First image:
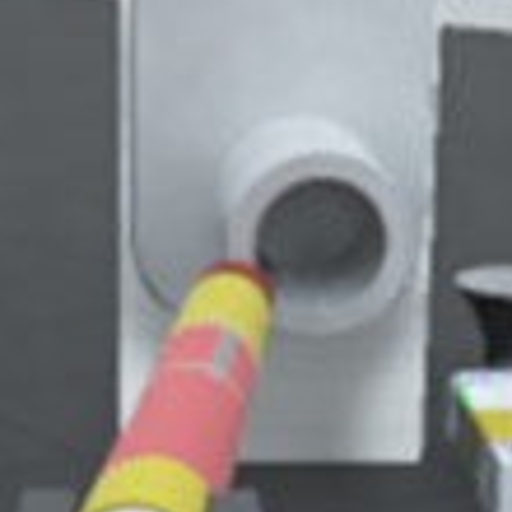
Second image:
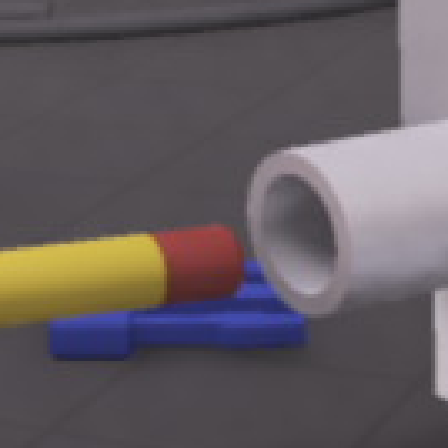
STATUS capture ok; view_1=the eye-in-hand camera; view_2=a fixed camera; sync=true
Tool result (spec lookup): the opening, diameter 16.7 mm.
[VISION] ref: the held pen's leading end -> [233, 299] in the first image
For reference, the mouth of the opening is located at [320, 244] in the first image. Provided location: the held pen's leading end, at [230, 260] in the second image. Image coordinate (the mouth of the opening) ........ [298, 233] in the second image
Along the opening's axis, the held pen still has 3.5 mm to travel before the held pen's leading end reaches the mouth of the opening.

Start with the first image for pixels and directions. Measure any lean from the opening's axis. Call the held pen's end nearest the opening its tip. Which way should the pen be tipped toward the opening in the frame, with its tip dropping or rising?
rising
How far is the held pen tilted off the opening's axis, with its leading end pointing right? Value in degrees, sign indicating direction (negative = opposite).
6
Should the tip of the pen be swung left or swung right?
It should be swung left.
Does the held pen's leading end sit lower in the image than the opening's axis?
yes
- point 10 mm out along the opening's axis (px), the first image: [327, 259]
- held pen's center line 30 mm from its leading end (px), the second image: [34, 285]
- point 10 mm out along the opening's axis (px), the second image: [236, 245]
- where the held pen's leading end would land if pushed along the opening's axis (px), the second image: [251, 256]
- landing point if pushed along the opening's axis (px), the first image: [231, 293]
